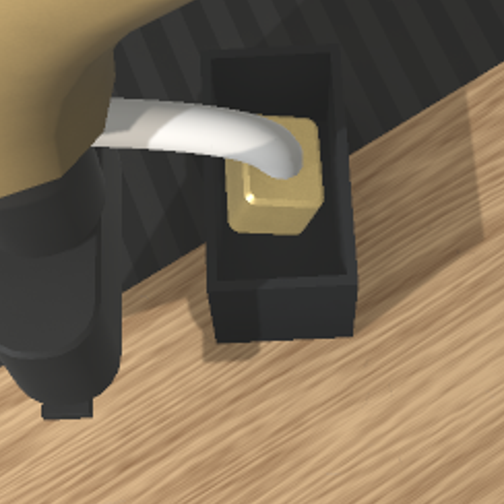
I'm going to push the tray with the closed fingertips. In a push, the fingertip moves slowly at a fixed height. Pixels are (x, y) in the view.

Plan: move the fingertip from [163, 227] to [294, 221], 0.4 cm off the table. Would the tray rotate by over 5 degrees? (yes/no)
no
